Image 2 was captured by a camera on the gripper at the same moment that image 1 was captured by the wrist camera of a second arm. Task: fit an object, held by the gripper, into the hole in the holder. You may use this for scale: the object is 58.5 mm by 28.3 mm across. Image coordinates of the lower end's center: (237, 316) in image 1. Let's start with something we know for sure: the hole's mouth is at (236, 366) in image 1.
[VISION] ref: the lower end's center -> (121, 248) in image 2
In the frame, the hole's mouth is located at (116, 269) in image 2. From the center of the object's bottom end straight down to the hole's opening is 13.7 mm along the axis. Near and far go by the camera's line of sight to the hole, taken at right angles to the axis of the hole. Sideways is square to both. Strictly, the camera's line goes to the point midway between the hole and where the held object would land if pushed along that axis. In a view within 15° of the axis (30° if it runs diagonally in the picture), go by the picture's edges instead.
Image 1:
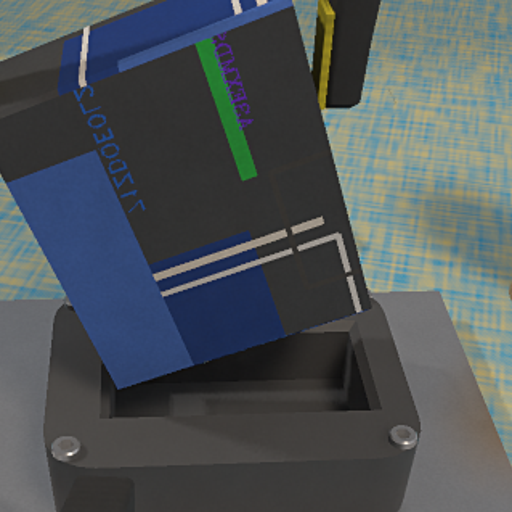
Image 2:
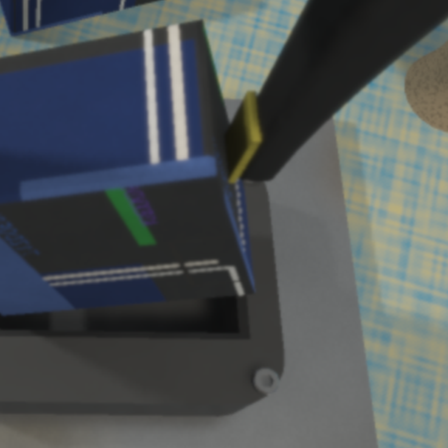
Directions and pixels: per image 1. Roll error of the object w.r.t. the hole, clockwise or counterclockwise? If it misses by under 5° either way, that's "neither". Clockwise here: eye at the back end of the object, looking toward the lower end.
neither
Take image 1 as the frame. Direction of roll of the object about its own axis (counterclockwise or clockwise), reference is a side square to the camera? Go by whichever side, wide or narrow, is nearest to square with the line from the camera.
Clockwise
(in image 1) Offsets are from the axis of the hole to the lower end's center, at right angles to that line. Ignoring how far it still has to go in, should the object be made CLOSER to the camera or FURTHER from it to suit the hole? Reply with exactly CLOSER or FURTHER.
CLOSER
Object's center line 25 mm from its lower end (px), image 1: (201, 222)
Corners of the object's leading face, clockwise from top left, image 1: (123, 321), (346, 246), (368, 310), (123, 388)
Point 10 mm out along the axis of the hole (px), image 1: (237, 332)
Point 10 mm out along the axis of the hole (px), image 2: (120, 257)
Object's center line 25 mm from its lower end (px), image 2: (93, 208)
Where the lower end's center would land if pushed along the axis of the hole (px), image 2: (115, 265)
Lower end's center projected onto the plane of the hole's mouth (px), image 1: (235, 362)
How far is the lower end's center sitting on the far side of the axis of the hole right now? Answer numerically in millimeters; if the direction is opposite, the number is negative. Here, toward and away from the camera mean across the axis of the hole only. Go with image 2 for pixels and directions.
+1.1
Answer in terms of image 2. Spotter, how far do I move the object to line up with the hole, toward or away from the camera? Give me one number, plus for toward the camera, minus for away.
+1.1 mm
